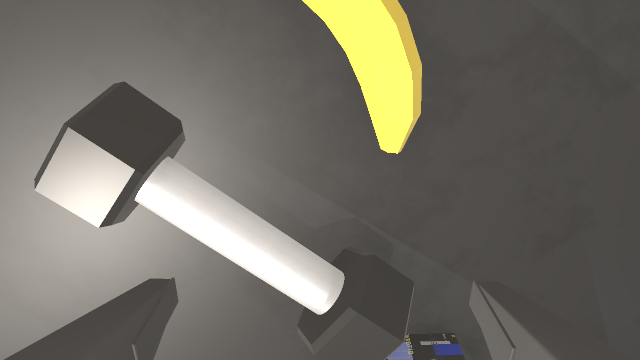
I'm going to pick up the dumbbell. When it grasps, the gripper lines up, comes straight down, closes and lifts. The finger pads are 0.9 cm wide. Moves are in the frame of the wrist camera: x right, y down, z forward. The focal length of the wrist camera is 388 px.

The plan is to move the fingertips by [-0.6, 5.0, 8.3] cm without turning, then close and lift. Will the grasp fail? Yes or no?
Yes

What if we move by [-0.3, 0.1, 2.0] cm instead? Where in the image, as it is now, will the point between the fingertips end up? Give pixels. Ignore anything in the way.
[313, 276]

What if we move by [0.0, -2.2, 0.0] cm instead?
[323, 217]
